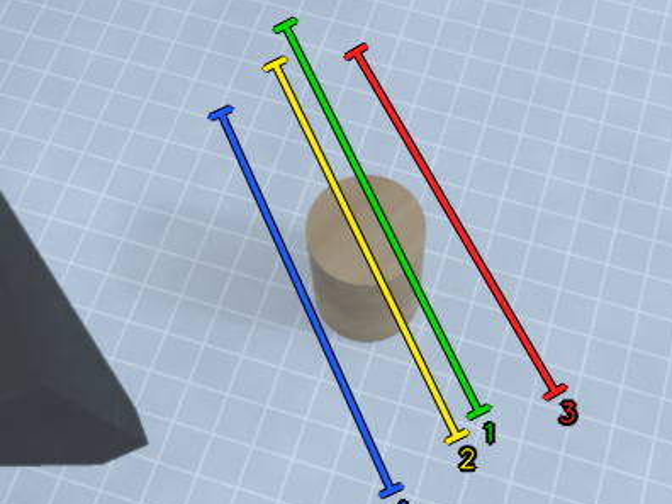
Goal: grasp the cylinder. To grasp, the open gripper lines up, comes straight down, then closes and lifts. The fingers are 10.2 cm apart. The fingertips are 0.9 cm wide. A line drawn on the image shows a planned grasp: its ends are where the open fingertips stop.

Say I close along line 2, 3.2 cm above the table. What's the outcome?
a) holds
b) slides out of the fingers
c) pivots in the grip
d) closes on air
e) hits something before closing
a
